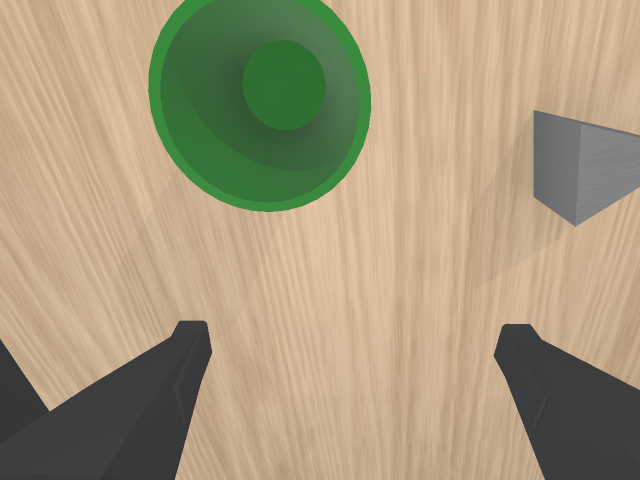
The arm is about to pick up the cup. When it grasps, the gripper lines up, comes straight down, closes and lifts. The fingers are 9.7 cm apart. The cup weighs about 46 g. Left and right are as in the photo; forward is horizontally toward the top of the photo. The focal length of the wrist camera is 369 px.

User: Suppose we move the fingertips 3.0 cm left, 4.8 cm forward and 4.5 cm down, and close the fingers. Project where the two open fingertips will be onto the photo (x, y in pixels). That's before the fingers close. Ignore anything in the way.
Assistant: (148, 160) and (398, 162)

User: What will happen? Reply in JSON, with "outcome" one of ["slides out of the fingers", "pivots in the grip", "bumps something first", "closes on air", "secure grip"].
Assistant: {"outcome": "secure grip"}

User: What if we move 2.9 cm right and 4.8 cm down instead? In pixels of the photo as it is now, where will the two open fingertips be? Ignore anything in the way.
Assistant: (303, 264) and (518, 266)

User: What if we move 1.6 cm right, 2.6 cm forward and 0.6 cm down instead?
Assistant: (254, 262) and (558, 264)

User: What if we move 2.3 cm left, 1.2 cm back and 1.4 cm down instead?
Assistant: (167, 335) and (416, 337)

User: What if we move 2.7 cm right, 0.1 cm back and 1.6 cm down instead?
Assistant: (292, 310) and (551, 313)

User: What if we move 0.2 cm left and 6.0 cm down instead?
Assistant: (239, 251) and (440, 252)

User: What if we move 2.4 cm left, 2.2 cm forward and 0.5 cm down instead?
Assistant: (132, 275) and (431, 278)

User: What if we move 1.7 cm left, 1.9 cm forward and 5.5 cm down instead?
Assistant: (199, 219) and (416, 220)

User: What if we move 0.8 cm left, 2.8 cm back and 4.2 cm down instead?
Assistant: (225, 320) and (429, 322)
